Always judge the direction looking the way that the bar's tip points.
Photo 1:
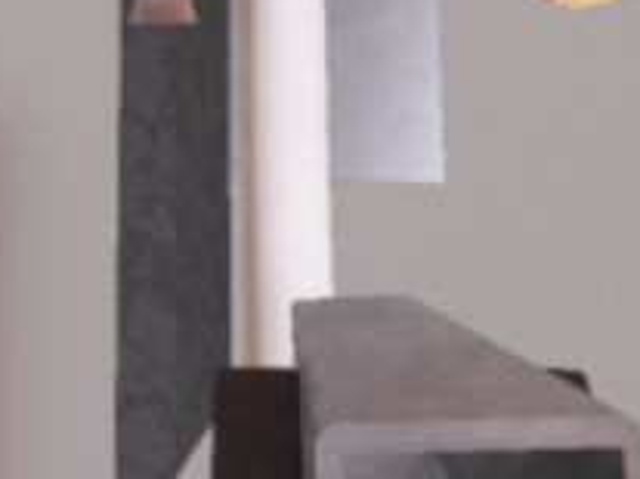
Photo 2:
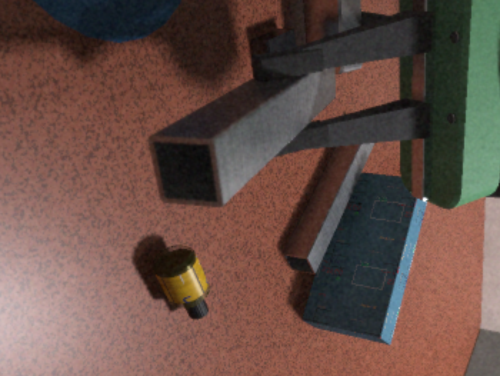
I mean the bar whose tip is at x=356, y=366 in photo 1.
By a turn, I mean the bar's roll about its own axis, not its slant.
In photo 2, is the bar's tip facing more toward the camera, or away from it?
toward
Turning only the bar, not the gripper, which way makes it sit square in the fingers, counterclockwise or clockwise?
clockwise
